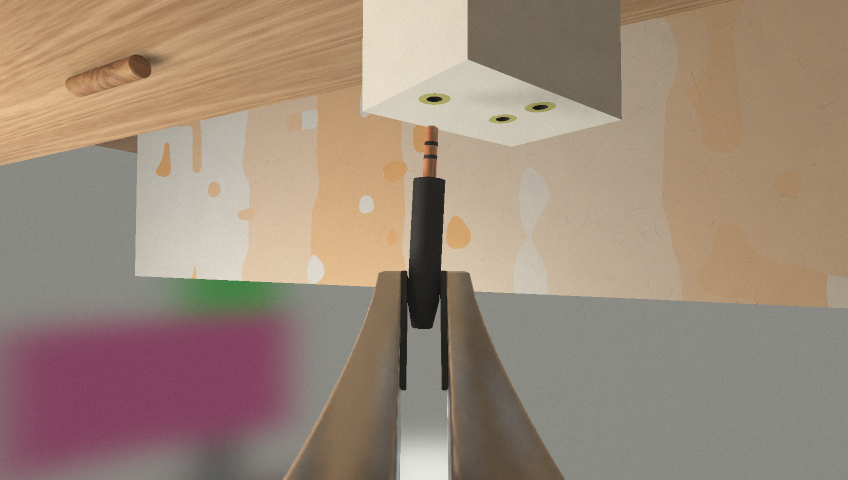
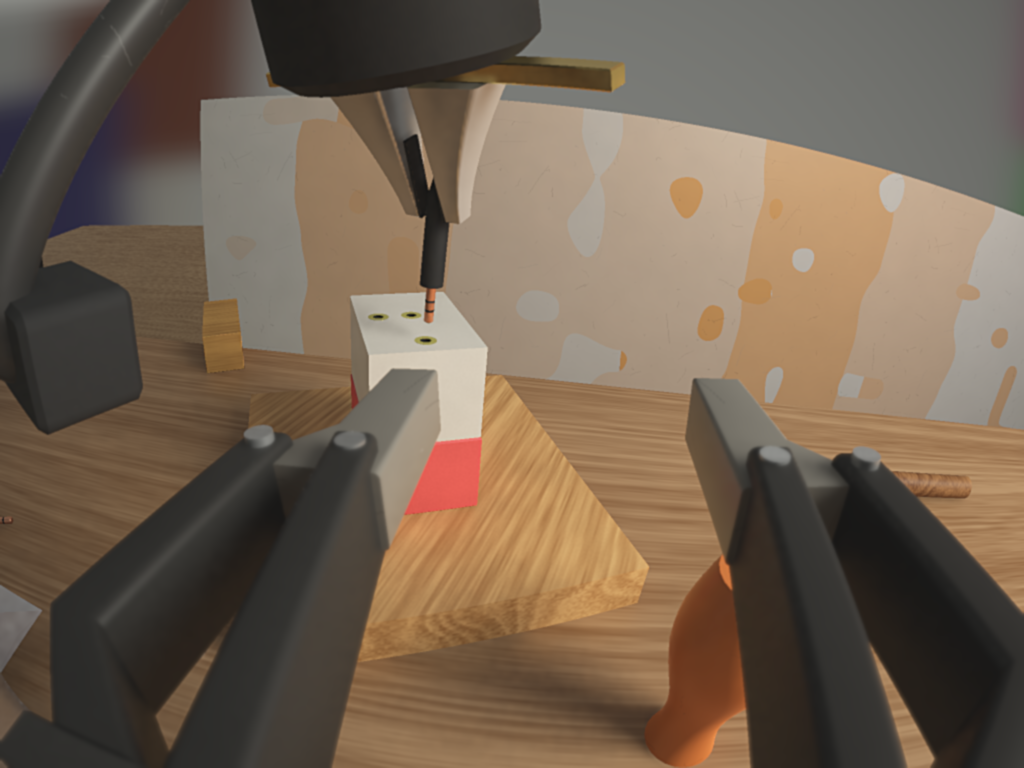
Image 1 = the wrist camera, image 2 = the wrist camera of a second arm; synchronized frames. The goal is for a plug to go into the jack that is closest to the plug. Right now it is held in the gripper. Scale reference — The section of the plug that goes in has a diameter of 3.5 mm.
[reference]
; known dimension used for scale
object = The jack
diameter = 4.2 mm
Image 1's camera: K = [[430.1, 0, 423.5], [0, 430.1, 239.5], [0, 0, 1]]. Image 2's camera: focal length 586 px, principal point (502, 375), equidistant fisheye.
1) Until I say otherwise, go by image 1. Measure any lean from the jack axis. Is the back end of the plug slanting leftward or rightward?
It slants leftward.
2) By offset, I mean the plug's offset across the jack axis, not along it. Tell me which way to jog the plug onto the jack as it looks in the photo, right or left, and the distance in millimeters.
Right, 0.7 millimeters
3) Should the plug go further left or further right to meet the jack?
right
